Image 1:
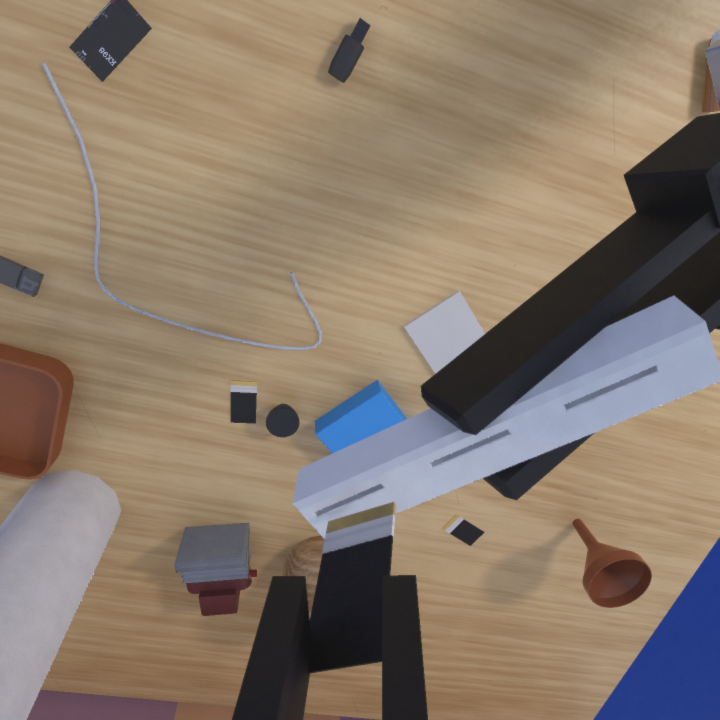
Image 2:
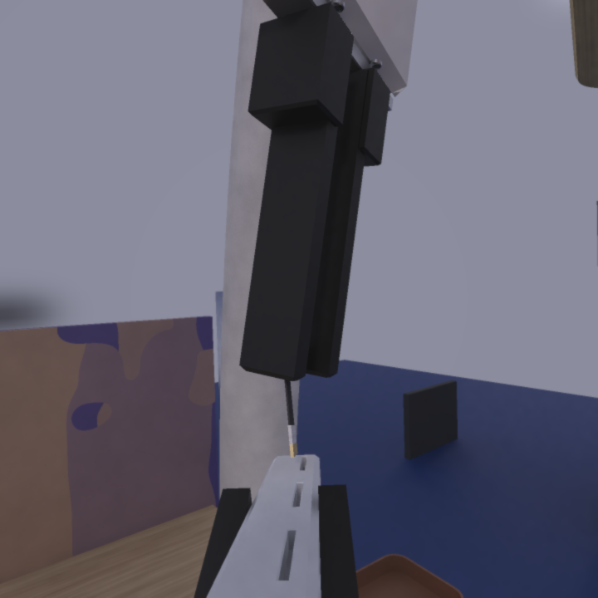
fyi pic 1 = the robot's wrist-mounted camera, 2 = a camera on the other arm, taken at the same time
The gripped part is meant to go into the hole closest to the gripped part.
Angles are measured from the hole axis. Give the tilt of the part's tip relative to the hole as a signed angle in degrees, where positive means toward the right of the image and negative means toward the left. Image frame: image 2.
+3.1°

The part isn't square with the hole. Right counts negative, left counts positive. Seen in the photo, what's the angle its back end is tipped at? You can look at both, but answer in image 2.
3.1°

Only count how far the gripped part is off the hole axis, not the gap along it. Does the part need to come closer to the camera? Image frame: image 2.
No.

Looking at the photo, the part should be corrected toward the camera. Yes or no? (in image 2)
No

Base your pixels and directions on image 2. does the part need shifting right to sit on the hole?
yes

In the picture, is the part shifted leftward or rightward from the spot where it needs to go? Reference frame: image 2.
It's shifted leftward.

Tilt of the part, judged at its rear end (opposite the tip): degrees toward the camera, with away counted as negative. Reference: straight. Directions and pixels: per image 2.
-7.9°

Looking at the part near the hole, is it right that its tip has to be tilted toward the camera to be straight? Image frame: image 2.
No

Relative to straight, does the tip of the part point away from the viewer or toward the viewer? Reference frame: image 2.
toward
